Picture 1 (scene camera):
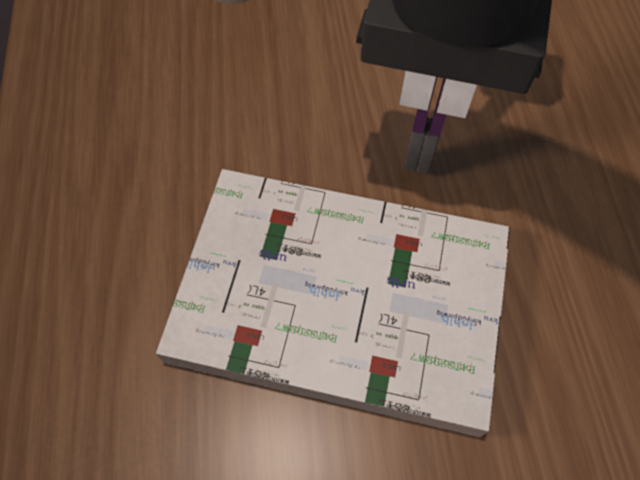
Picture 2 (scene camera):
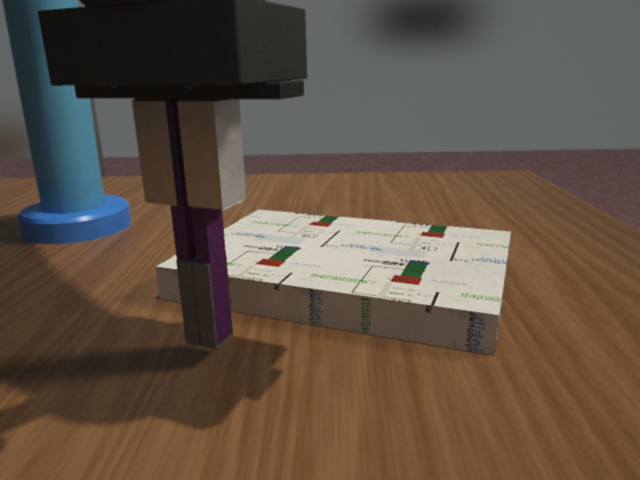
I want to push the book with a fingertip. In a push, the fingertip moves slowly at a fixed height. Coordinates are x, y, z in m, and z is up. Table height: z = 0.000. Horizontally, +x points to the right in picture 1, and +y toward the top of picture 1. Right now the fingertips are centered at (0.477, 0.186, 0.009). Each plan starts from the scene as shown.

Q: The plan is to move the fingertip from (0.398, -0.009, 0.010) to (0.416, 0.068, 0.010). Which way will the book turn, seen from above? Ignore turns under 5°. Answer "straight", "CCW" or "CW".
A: straight

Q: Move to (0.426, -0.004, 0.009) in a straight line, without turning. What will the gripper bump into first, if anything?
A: The book

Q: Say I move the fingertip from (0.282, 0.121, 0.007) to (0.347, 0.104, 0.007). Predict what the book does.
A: It slides along with almost no turn.
